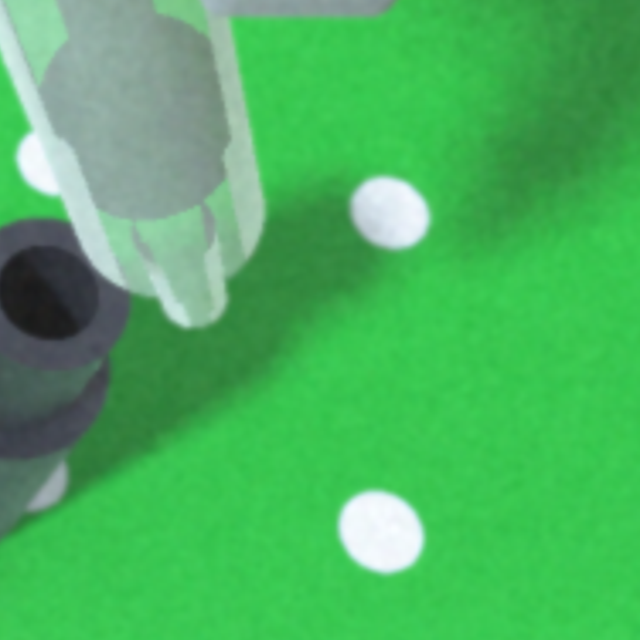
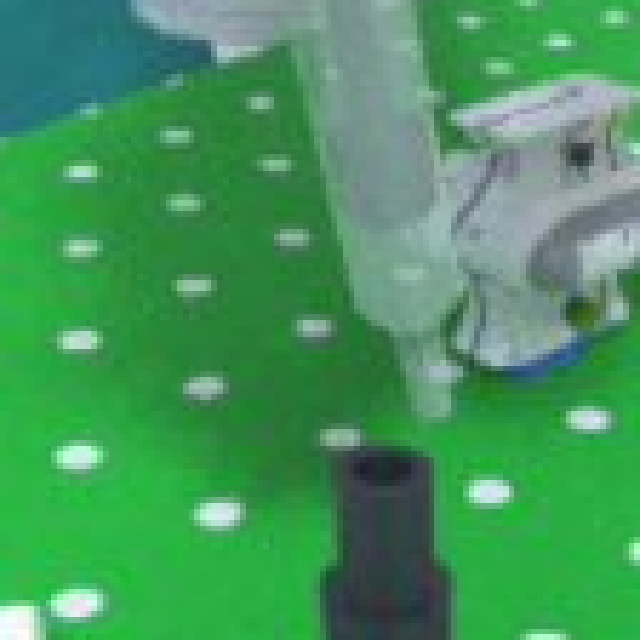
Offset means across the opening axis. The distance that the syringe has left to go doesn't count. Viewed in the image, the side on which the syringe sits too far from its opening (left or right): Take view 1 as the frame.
Right

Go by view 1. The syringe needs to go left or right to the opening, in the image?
Left

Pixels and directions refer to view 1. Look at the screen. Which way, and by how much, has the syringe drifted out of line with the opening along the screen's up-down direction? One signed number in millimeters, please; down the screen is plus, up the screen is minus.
+2 mm

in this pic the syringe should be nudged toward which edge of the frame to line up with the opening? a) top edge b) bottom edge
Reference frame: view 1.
a

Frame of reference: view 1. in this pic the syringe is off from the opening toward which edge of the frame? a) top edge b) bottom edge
b

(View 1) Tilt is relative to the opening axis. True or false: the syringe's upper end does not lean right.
true
